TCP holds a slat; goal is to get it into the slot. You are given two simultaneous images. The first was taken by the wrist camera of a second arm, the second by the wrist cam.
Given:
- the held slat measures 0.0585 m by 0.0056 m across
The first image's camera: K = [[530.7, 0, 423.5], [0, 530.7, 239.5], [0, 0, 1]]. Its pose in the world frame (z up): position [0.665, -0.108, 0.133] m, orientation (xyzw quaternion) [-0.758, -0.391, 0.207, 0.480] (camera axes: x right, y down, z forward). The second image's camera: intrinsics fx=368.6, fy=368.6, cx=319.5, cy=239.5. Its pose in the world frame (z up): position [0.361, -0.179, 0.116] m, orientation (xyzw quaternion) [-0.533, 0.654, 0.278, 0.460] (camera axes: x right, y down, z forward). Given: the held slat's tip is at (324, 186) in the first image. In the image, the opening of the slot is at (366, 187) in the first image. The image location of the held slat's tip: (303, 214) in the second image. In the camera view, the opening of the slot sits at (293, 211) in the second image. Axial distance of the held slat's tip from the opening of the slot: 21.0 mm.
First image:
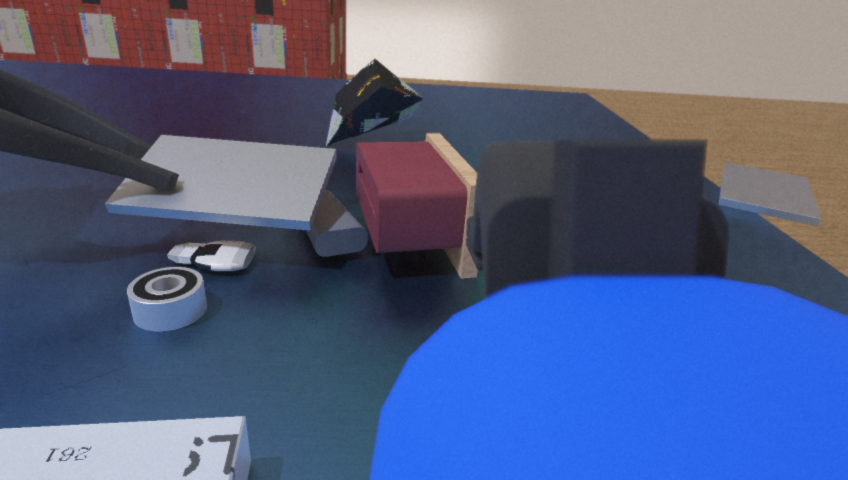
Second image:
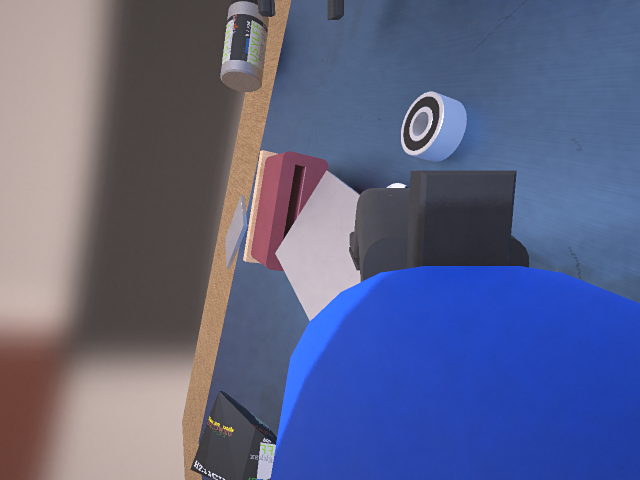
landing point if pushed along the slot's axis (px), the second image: (291, 212)
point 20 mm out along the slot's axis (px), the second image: (304, 213)
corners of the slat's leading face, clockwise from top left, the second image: (326, 170), (333, 174), (282, 256), (275, 253)

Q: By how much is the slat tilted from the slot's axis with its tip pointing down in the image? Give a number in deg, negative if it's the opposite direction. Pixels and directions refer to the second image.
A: -18

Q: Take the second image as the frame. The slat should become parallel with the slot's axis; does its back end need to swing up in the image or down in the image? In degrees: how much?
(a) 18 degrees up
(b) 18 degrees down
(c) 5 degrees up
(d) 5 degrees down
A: a

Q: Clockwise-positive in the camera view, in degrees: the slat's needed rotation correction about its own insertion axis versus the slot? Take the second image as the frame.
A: -17°

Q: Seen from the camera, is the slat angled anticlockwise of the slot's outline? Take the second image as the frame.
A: No
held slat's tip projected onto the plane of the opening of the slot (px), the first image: (366, 185)
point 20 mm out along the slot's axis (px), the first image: (326, 188)
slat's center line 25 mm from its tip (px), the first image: (274, 182)

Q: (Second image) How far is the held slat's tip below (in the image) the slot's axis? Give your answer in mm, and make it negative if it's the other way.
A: 1

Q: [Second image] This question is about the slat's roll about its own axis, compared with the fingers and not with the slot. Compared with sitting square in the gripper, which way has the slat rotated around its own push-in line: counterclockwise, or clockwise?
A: It has rotated clockwise, by 28 degrees.

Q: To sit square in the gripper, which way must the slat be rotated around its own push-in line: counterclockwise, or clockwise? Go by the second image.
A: It must be rotated counterclockwise, by 28 degrees.
